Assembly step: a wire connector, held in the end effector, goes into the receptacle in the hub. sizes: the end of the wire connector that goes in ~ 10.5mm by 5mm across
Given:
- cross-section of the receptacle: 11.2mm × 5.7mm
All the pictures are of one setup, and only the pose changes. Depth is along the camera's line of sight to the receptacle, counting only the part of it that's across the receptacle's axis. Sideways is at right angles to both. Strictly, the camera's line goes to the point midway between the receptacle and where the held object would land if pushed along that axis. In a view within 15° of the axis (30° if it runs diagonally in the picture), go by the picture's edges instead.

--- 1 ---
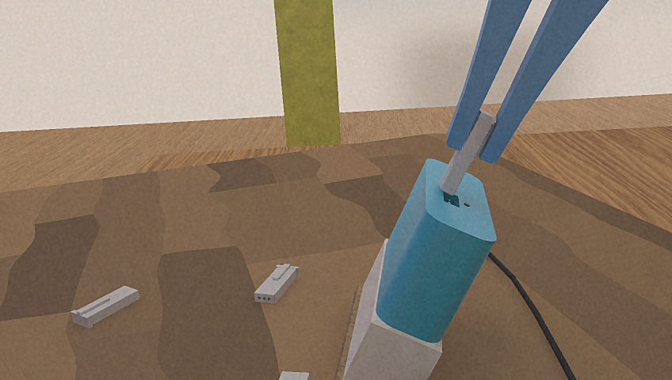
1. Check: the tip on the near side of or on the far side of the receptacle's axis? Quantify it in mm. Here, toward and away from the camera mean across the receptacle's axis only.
5 mm to the far side
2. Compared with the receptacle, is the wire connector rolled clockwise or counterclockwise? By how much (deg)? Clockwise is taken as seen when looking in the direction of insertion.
0 deg
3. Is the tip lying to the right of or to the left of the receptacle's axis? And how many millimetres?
3 mm left
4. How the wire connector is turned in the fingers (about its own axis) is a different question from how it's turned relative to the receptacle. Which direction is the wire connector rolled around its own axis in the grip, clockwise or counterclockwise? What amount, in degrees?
0 deg
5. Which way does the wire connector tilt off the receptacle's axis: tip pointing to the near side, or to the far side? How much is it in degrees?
5 deg to the near side

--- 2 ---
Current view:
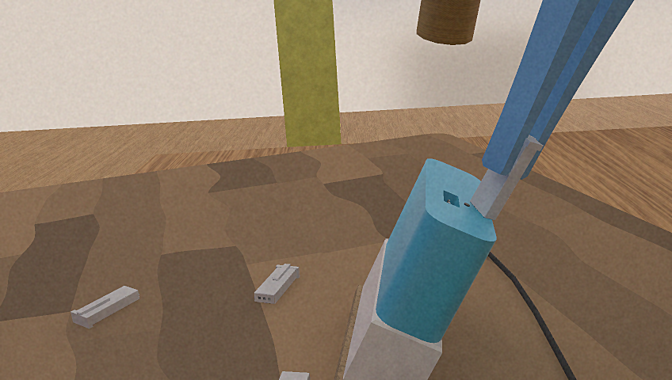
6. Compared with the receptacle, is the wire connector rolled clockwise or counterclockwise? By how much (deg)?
28 deg counterclockwise
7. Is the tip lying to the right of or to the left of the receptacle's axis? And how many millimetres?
11 mm right
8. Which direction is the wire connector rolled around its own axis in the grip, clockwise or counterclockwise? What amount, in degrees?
23 deg clockwise
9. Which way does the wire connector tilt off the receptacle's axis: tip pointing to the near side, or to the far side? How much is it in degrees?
1 deg to the far side
